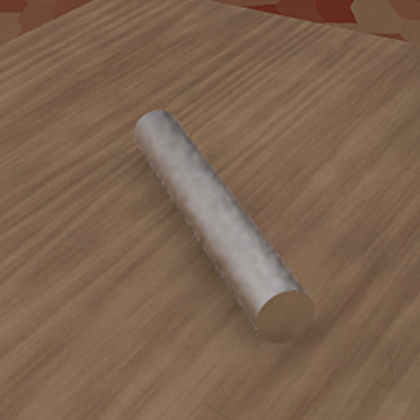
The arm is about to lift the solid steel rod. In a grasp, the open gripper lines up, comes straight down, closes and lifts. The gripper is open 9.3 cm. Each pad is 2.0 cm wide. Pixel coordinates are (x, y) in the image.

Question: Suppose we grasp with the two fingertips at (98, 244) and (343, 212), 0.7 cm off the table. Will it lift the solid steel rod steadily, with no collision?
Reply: Yes
